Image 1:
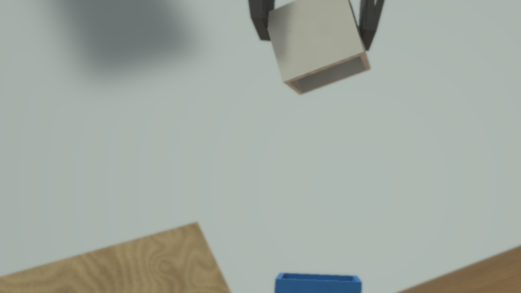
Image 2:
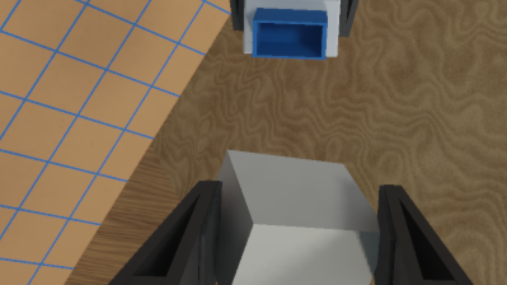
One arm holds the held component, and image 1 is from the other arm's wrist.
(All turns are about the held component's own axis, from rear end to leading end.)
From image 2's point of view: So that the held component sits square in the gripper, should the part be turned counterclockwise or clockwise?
Counterclockwise

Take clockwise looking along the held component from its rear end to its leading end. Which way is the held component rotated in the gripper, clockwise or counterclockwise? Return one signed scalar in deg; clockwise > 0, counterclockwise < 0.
17
